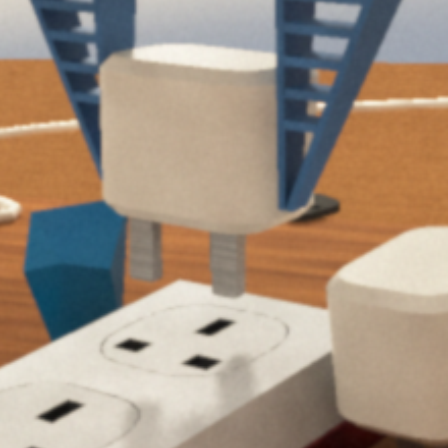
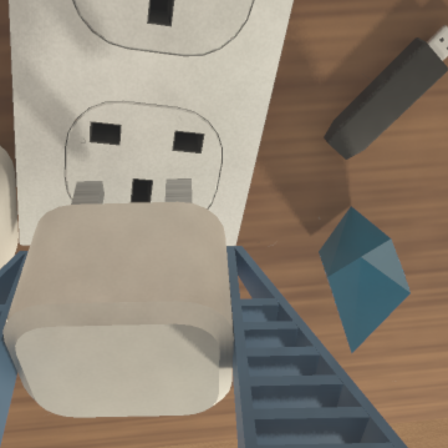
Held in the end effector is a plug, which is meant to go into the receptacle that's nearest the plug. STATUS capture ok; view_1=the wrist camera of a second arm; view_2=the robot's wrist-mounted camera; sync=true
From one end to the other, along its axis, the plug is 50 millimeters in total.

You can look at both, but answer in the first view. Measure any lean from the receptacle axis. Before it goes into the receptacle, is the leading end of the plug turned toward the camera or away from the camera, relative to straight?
toward
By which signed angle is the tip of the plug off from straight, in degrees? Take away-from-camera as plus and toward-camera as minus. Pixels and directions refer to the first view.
-3°
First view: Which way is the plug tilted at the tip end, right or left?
Left
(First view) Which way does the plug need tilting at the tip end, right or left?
Right
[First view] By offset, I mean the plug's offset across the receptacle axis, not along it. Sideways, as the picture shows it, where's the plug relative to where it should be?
Too far right
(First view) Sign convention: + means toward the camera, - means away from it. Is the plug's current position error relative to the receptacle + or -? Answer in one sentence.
The error is -.
